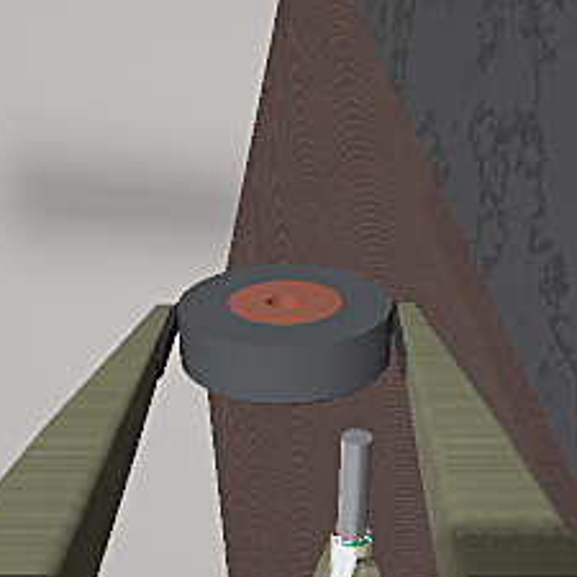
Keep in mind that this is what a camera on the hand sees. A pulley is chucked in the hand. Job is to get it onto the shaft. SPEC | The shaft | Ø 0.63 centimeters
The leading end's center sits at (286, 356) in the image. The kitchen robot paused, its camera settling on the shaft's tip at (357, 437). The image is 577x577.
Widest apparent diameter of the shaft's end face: 31 px
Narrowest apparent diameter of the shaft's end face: 16 px
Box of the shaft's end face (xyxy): [342, 429, 372, 445]
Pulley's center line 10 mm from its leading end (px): (285, 310)
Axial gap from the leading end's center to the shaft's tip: 18.2 mm
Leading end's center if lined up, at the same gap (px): (361, 357)

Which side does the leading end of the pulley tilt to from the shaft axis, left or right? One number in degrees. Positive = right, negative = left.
2.0

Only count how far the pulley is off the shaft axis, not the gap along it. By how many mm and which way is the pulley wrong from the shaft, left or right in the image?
15.1 mm left

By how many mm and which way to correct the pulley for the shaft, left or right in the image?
15.1 mm right
